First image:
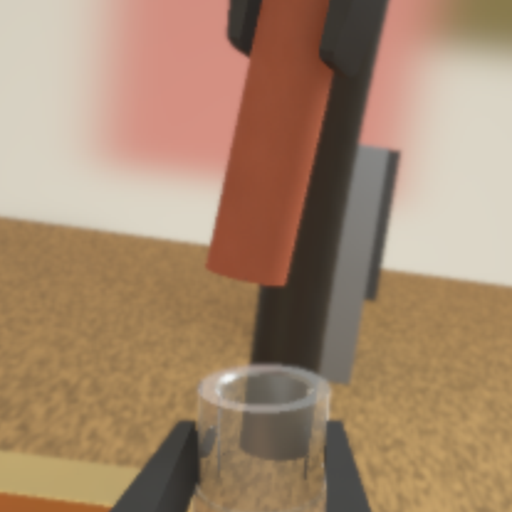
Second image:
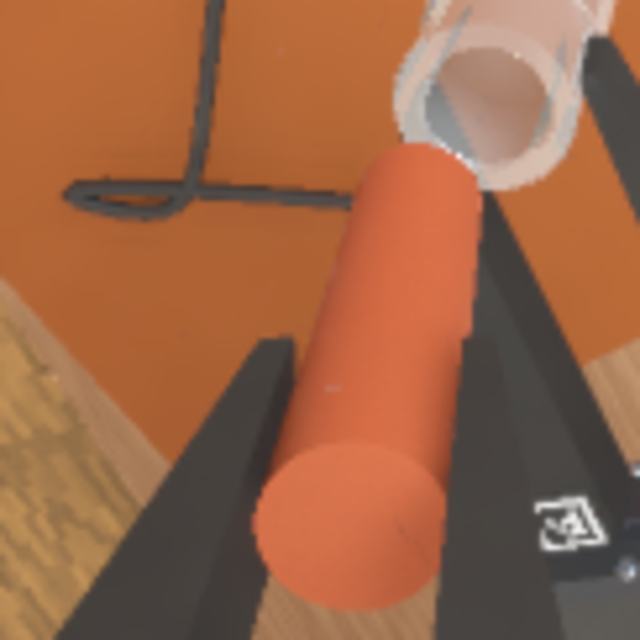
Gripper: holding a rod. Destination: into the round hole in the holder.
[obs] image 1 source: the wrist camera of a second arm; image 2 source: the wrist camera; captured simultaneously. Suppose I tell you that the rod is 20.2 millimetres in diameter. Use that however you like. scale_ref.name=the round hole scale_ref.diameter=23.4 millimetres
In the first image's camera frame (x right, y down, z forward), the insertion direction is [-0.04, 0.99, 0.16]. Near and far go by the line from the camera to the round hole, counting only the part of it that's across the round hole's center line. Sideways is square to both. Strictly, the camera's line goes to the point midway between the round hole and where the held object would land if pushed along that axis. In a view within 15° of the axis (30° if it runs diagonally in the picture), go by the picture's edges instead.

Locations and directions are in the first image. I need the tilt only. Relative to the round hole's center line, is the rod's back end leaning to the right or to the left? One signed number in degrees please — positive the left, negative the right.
-11.3

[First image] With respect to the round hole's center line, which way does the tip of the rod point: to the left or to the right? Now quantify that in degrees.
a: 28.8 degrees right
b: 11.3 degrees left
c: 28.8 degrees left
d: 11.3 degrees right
b

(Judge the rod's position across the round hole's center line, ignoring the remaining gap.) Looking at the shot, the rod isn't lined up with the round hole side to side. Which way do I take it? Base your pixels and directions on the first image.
Right

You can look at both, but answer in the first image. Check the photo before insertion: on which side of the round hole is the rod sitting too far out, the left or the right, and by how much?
The left, 5 mm

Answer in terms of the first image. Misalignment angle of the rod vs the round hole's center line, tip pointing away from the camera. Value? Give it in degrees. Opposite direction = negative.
-2.4

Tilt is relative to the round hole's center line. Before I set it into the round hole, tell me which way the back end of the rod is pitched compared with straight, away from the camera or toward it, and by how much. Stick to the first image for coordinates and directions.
Away from the camera by 2.4°
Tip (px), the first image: [245, 275]
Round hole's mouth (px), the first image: [264, 386]
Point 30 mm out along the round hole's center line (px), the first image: [267, 271]
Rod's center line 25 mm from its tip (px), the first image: [267, 177]
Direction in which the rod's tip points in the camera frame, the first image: [-0.23, 0.97, 0.09]
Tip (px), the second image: [419, 201]
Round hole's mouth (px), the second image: [484, 108]
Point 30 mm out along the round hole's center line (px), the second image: [448, 197]
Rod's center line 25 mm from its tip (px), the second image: [404, 277]
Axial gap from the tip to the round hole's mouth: 29 mm
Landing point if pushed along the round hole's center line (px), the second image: [457, 116]
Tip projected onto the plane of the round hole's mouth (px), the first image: [243, 385]
